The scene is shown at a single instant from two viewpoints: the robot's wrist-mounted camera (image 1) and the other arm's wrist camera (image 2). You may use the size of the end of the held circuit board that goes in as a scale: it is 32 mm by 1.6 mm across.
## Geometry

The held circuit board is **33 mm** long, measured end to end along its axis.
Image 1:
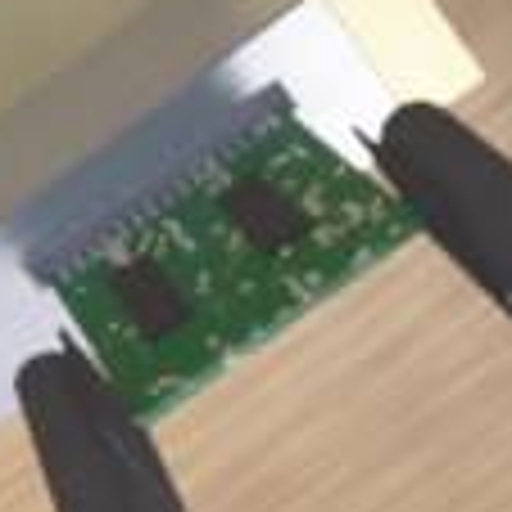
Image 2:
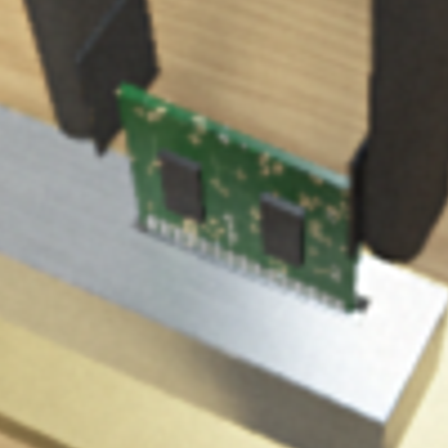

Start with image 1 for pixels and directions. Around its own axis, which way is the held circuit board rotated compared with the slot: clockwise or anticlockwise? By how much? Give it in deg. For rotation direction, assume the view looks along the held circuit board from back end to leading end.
0 deg
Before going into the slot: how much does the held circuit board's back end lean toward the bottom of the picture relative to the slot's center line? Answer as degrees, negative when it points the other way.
0
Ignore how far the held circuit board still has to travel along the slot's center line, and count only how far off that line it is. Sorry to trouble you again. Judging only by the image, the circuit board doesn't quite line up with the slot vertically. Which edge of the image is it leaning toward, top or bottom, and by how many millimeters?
Bottom, 0.9 mm
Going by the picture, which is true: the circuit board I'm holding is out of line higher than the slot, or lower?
lower
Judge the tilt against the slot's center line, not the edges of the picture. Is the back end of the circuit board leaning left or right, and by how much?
Right, 2°
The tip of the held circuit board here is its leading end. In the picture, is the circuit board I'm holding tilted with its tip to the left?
Yes
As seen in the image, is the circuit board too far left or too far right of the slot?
Too far right
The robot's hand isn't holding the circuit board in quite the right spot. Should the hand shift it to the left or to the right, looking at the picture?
It should shift it to the left.
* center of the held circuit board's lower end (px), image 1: (164, 196)
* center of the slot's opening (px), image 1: (157, 186)
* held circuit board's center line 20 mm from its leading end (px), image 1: (229, 269)
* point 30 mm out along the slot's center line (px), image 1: (245, 302)
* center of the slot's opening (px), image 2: (250, 261)
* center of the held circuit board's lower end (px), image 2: (246, 266)
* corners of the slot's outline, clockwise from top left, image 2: (147, 204), (371, 300), (358, 323), (133, 225)
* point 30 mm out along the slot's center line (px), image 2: (241, 139)
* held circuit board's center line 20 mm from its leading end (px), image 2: (243, 193)
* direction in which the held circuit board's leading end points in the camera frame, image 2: [-0.05, 0.27, 0.96]
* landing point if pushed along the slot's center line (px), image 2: (247, 268)
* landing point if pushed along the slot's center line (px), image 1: (163, 193)
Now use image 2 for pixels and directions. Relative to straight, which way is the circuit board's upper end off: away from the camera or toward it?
Its upper end is off toward the camera.
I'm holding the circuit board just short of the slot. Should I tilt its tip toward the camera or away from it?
Toward the camera.
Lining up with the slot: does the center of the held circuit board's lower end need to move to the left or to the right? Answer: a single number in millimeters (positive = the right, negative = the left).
0.6
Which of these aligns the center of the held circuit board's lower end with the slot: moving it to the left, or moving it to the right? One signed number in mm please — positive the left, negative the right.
-0.6
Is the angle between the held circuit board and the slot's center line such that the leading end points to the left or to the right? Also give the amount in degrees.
1 deg left
